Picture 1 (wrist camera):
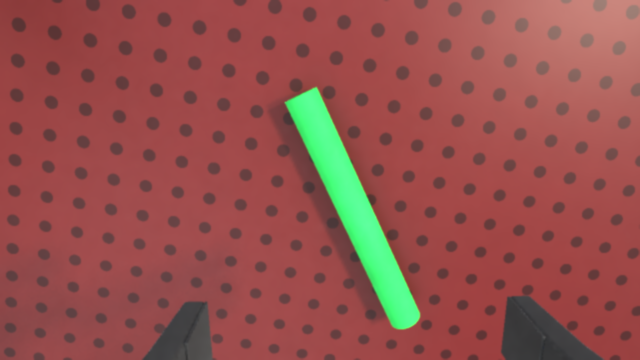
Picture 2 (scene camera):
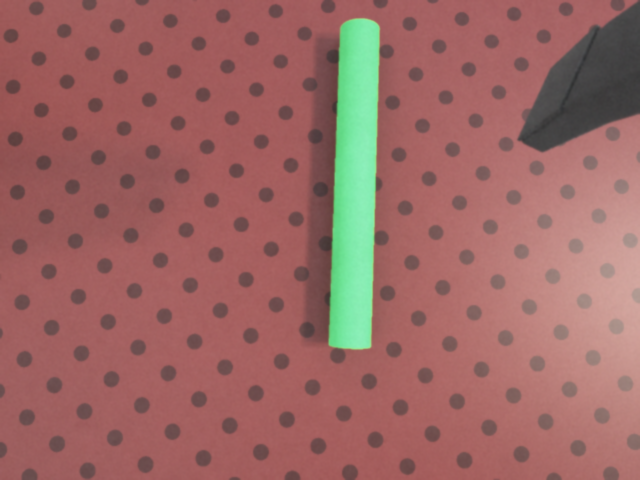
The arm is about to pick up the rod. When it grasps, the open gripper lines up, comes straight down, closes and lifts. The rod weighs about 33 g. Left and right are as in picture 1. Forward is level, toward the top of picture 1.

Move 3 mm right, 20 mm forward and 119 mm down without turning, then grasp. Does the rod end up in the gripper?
Yes.

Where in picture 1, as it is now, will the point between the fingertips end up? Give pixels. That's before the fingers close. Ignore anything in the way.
[342, 166]

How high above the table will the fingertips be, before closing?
4 mm
